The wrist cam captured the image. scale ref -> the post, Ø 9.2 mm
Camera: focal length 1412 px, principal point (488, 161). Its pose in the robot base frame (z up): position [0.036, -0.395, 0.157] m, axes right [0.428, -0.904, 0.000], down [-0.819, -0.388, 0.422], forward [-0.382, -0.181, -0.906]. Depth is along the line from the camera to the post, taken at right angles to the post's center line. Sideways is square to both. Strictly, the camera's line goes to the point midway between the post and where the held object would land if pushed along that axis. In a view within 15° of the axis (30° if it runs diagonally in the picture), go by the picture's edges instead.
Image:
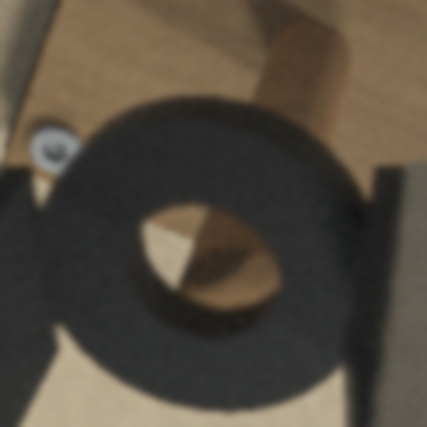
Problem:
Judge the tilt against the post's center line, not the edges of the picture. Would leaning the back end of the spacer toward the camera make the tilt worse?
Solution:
No
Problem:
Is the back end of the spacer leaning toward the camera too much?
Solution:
No
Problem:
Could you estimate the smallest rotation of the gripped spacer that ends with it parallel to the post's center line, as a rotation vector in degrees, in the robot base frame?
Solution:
[4, 4, 0]
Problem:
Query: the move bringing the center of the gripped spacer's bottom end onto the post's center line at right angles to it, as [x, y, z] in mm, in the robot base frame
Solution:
[-7.1, -3.1, 0.0]
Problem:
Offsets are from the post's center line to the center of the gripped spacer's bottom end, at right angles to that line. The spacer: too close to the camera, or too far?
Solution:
Too close
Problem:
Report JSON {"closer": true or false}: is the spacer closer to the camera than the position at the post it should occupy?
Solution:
{"closer": true}
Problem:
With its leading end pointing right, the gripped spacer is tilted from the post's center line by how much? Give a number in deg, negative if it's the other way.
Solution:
+4
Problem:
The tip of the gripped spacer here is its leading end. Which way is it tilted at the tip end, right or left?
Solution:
right
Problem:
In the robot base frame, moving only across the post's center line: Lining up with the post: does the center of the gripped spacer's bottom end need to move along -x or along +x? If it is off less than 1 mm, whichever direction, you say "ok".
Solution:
-x
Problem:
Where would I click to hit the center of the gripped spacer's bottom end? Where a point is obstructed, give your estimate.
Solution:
(218, 243)
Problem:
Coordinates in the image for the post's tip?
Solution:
(234, 299)
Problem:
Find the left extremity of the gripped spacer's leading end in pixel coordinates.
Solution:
(60, 185)
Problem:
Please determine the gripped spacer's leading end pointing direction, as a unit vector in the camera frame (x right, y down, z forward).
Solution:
[0.08, -0.45, 0.89]
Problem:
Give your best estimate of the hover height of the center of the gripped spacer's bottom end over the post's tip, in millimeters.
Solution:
5.2
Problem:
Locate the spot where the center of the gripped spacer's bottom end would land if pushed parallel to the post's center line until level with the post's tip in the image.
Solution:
(230, 210)
